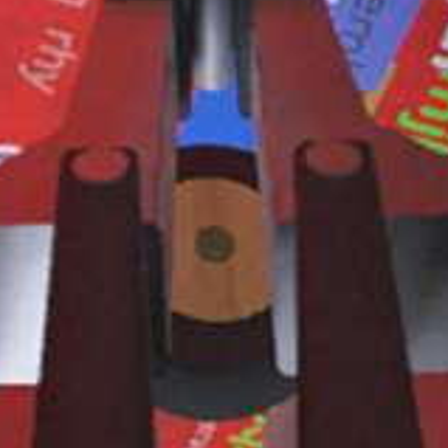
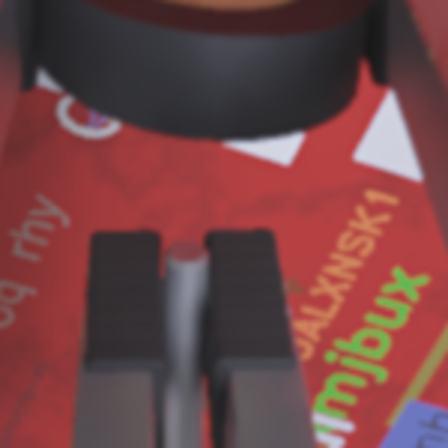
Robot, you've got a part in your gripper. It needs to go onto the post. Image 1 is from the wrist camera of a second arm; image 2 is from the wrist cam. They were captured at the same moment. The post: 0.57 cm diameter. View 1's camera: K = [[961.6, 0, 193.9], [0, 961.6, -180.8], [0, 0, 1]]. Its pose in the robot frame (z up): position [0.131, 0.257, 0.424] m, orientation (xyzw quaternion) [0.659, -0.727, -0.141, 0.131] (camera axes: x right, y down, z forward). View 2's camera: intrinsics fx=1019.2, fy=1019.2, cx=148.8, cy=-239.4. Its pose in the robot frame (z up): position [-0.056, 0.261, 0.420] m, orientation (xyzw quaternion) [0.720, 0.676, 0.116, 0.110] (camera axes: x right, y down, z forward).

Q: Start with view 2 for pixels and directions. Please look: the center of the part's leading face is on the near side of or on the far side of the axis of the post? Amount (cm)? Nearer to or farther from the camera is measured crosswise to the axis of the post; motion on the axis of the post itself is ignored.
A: 0.33 cm to the near side

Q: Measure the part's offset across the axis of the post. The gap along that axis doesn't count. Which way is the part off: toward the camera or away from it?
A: Toward the camera, 3.3 mm.

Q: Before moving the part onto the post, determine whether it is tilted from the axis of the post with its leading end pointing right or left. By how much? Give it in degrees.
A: 5° left

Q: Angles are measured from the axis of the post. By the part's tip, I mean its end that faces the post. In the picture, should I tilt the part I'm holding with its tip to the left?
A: No

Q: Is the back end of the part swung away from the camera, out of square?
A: Yes

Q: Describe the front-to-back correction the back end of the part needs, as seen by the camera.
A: Leaning toward the camera
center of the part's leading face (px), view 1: [214, 244]
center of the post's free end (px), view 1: [212, 79]
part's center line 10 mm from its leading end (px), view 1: [209, 284]
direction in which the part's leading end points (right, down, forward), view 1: [0.06, -0.86, -0.51]
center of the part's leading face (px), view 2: [195, 59]
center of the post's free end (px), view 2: [186, 251]
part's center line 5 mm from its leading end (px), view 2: [199, 20]
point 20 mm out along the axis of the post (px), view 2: [189, 114]
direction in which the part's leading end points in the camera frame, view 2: [-0.10, 0.98, 0.16]
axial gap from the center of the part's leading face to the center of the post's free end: 2.95 cm
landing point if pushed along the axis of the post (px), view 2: [190, 269]
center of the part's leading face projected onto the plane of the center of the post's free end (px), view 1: [211, 96]
